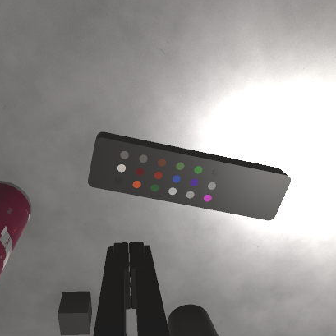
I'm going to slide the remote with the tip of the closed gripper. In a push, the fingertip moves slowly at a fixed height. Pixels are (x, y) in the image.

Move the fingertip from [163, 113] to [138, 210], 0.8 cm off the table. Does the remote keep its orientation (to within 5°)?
No
